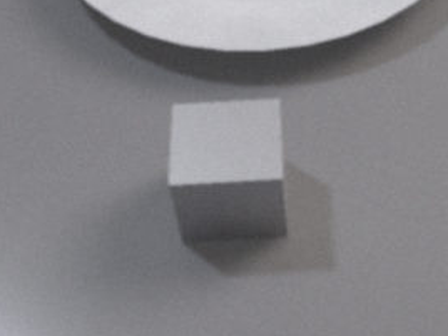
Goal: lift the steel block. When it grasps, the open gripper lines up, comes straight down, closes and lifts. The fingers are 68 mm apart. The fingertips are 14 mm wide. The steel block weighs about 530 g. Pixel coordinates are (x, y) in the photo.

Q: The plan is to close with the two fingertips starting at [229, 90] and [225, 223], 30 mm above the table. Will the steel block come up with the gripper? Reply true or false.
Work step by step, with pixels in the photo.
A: Way in: clear.
The fingers overlap it by 9 mm from their tips.
Width at the pads: 40 mm
Once gripped, the pads press on it head-on.
Weight: about 530 g
Center of mass: [230, 171], 0 mm horizontally from the middle of where it's gripped
The pads can hold that.
Answer: true
